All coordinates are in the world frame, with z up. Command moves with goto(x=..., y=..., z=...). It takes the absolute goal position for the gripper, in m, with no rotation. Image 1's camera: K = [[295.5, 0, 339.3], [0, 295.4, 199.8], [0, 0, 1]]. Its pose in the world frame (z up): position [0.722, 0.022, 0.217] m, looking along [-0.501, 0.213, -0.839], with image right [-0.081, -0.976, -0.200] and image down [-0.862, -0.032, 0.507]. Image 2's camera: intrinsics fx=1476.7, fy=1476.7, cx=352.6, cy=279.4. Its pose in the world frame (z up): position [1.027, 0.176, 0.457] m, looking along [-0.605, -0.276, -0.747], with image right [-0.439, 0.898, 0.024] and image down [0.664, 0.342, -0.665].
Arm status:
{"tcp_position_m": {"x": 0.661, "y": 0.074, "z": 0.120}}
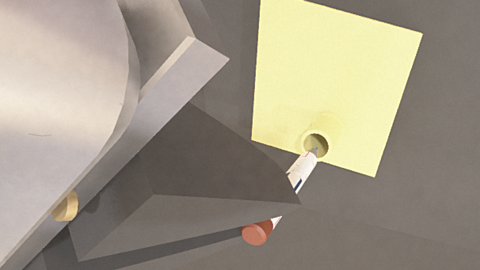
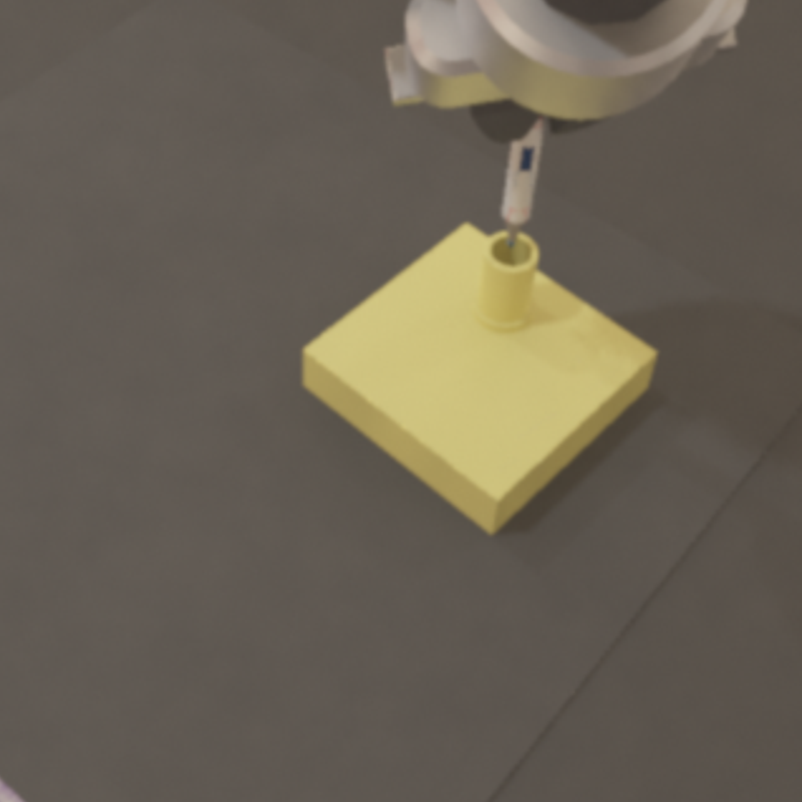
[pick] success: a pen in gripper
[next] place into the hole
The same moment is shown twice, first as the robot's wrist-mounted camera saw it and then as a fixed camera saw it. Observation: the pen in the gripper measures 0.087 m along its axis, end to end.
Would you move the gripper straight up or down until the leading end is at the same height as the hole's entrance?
goto(x=0.661, y=0.074, z=0.120)
